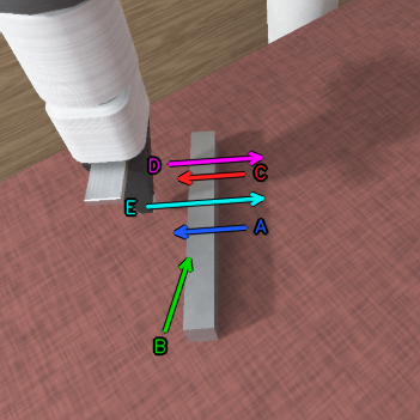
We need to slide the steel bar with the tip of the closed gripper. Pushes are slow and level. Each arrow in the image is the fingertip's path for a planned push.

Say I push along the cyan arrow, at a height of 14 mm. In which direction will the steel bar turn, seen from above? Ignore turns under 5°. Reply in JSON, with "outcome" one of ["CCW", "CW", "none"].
{"outcome": "CW"}
